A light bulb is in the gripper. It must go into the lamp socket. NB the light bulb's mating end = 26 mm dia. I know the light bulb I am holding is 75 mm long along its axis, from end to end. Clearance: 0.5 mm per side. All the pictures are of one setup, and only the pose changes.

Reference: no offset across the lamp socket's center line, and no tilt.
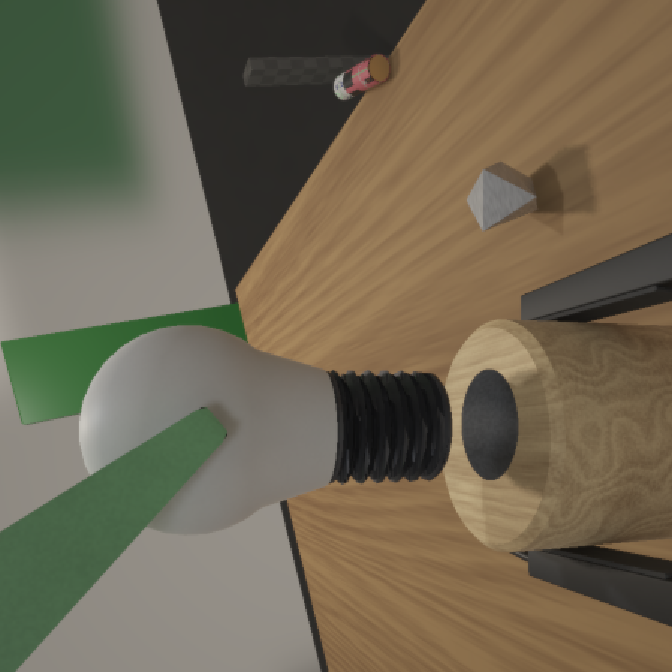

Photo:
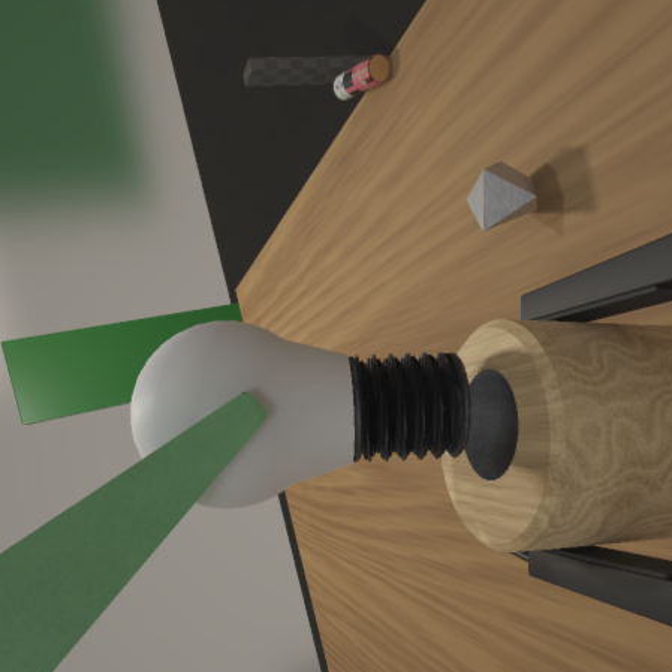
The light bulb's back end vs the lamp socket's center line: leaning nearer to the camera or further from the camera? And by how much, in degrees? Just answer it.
Further, 11.2°

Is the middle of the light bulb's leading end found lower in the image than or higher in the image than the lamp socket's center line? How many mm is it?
Higher, 5.0 mm

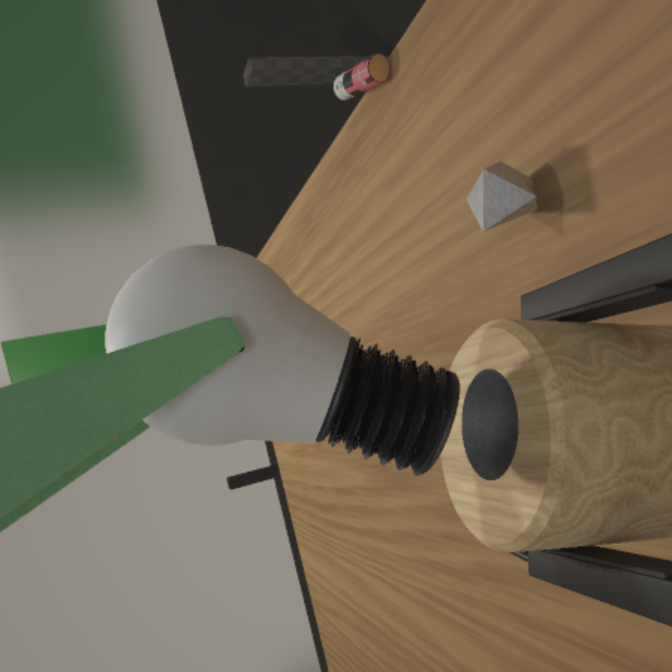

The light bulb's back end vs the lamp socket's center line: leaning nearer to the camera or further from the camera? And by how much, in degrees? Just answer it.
Further, 9.3°

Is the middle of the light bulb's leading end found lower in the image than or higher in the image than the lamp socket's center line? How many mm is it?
Higher, 0.2 mm

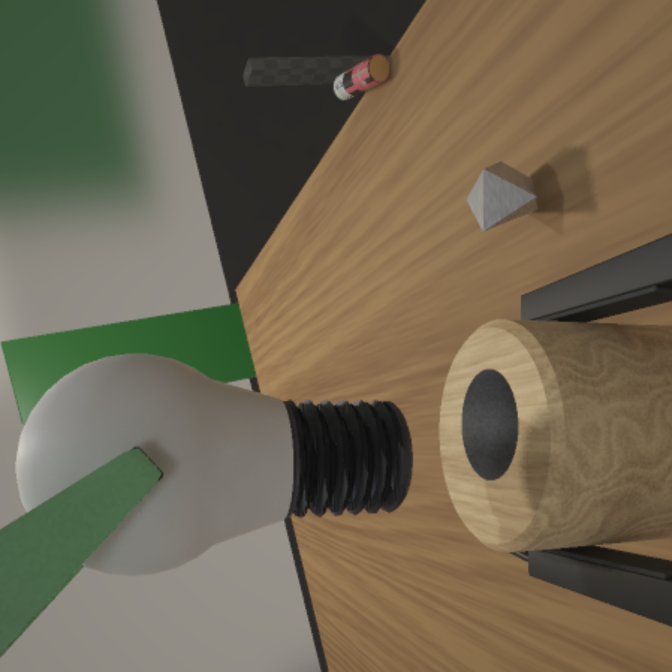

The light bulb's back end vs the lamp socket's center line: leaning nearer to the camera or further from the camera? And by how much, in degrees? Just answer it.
Nearer, 3.3°

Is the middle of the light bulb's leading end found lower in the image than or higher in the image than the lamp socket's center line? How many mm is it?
Lower, 6.7 mm

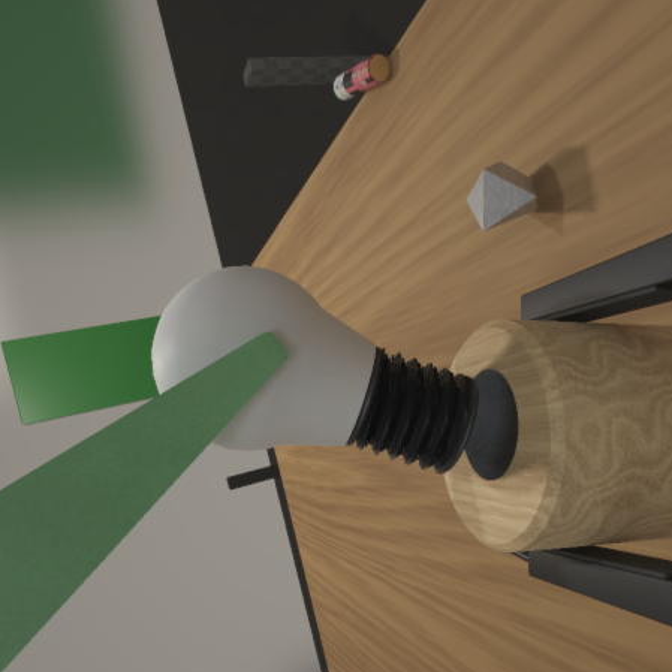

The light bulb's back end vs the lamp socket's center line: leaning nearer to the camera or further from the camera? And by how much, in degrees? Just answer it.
Further, 9.4°

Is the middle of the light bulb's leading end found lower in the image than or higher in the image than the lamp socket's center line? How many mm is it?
Lower, 0.2 mm

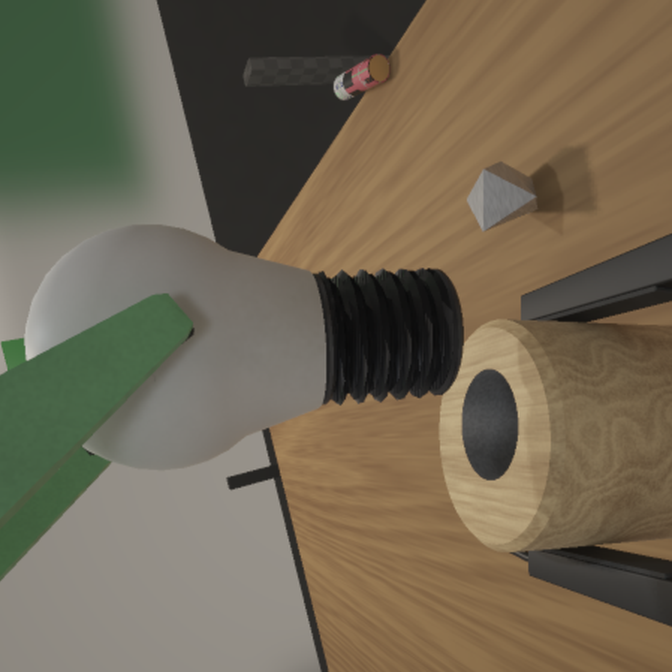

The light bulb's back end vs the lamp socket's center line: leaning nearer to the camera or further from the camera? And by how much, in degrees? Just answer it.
Further, 2.5°

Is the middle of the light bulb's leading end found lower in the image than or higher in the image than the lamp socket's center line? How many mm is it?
Higher, 20.2 mm

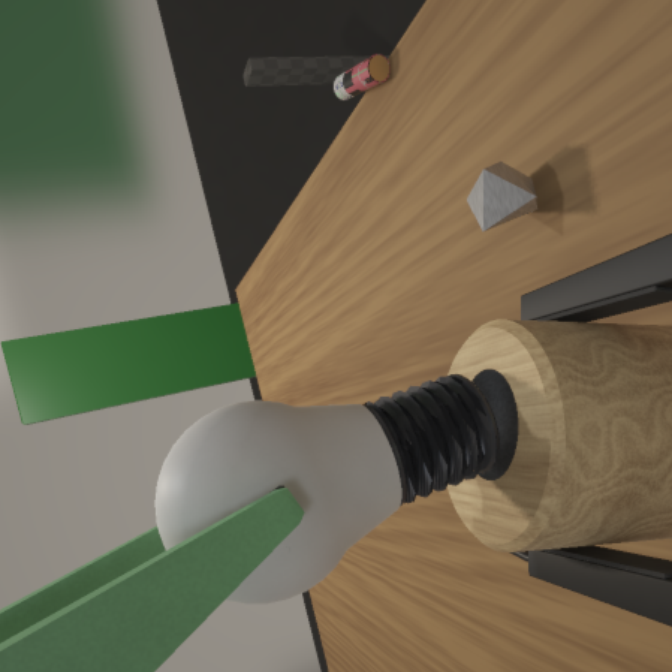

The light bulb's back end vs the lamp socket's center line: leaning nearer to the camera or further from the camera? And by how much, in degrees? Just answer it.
Nearer, 1.3°

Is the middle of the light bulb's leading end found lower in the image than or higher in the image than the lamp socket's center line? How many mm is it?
Higher, 0.7 mm

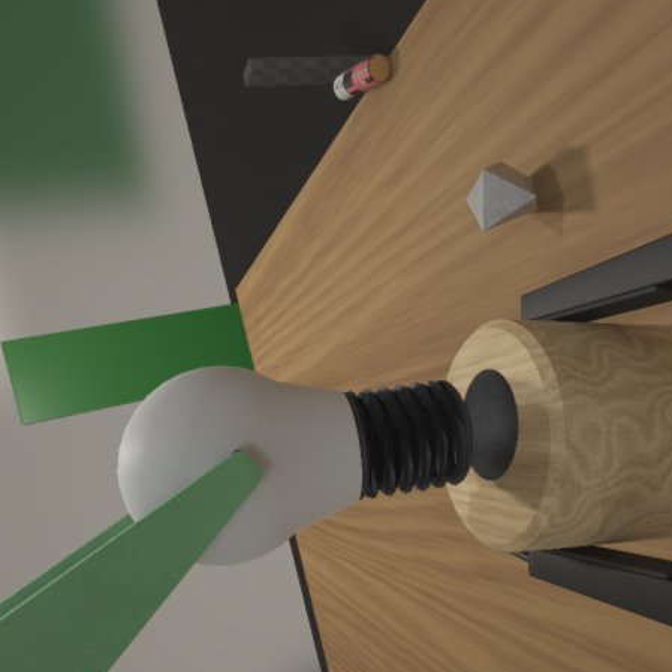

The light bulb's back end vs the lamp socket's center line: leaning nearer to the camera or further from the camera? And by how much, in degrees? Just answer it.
Further, 3.0°

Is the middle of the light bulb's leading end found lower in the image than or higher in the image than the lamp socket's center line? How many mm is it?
Lower, 1.4 mm
